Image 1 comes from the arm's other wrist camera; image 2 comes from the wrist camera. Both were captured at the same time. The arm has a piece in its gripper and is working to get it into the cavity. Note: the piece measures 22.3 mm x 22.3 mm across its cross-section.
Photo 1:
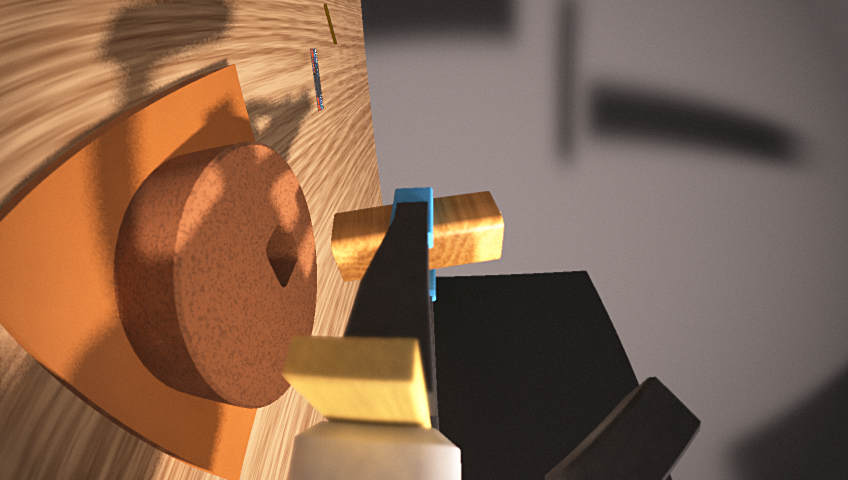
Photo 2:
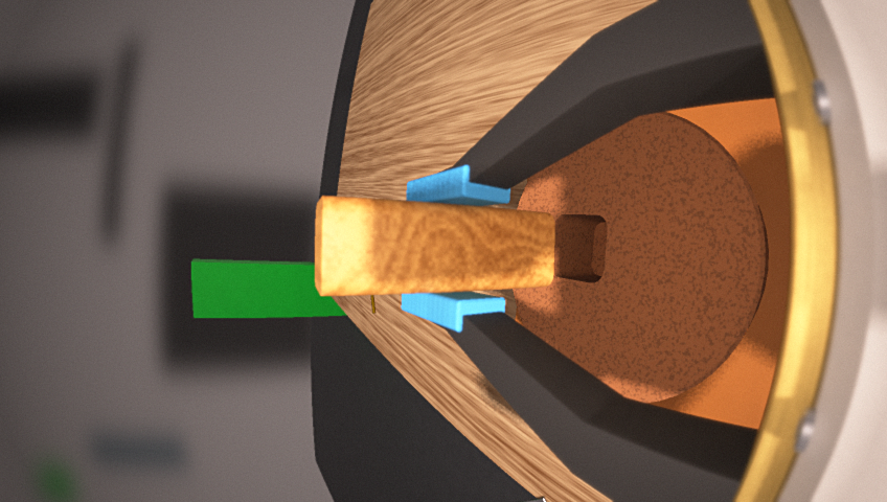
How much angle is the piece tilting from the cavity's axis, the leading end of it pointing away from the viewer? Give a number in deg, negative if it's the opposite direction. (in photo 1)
-5
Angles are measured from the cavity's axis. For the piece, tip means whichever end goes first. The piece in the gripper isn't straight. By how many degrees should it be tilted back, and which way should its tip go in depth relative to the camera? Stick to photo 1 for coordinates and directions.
5°, tip away from the camera
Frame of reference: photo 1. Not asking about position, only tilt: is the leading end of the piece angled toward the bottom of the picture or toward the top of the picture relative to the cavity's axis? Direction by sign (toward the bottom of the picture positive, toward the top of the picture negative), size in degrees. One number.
+7
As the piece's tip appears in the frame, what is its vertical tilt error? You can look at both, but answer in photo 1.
Tip tilted down
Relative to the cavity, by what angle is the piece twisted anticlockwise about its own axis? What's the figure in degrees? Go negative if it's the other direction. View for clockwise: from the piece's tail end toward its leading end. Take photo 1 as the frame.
+3
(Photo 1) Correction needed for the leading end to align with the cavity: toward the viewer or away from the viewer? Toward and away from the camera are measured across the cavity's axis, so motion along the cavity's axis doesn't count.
away
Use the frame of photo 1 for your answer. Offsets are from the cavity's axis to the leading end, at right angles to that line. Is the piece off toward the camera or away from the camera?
toward the camera
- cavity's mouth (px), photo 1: (283, 252)
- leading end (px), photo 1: (339, 247)
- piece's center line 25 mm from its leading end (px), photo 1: (399, 238)
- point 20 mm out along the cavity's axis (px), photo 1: (325, 251)
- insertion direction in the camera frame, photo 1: [-1.00, 0.03, 0.06]
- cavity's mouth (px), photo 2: (577, 247)
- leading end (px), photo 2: (530, 249)
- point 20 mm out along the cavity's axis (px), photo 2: (544, 244)
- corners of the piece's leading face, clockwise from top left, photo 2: (510, 215), (555, 211), (553, 288), (508, 280)
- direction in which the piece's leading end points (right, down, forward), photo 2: [0.90, 0.01, 0.43]
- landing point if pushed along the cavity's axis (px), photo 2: (576, 251)
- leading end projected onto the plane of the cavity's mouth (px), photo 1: (282, 248)
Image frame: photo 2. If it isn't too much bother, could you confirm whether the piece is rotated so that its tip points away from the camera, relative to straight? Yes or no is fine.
No
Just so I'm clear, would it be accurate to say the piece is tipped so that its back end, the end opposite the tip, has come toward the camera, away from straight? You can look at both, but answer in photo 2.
No
